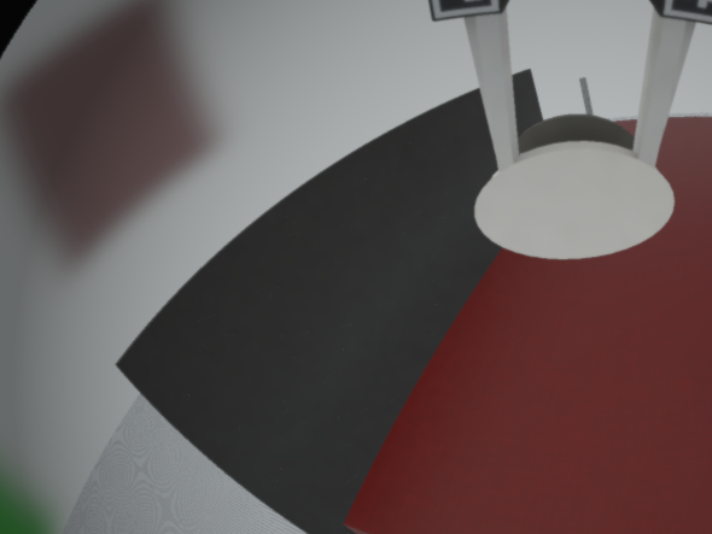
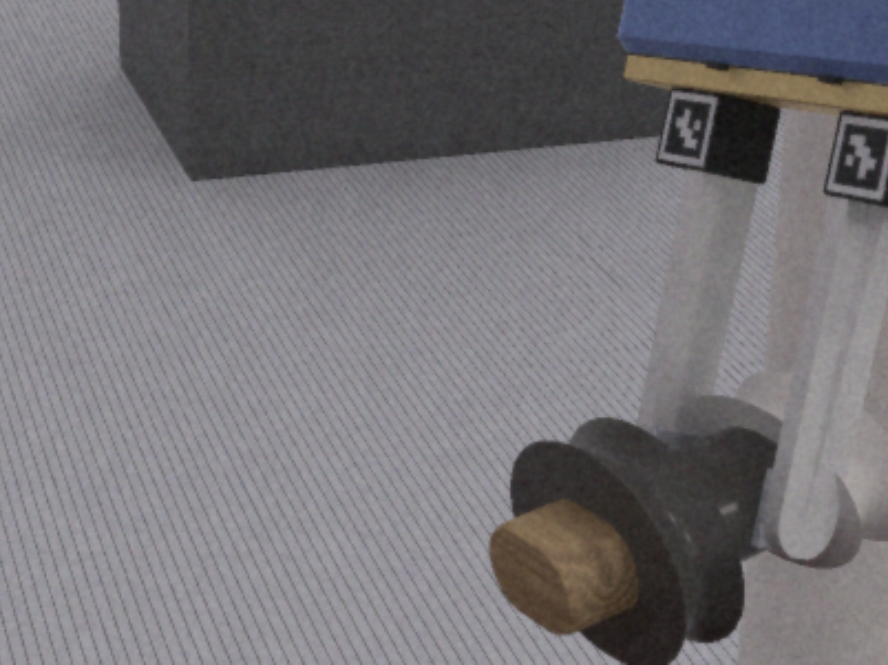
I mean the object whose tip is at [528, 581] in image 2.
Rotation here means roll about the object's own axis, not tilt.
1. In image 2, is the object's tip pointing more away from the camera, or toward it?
Toward
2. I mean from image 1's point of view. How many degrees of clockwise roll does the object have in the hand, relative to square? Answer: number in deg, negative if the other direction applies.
-6
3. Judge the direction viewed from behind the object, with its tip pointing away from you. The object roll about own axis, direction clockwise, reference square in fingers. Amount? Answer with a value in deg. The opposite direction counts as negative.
-6
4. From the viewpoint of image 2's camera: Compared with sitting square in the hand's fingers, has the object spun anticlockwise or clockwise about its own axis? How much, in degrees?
6 deg clockwise
